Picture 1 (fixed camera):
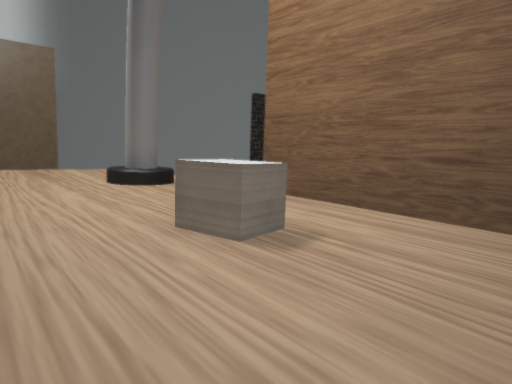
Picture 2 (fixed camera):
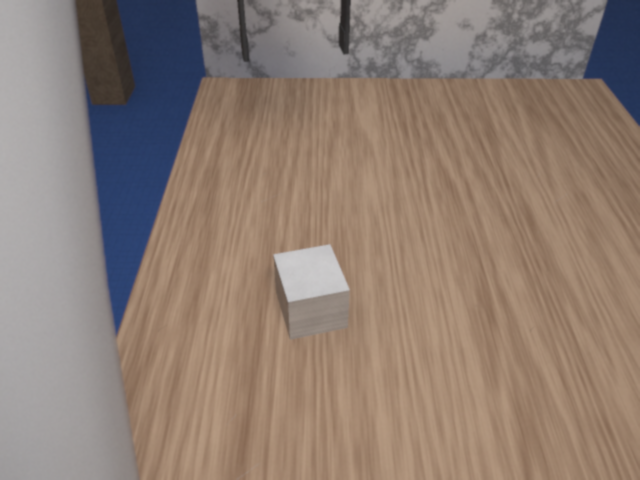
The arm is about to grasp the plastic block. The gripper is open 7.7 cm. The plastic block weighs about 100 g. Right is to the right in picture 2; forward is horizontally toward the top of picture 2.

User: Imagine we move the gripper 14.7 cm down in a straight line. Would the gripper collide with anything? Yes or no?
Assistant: No
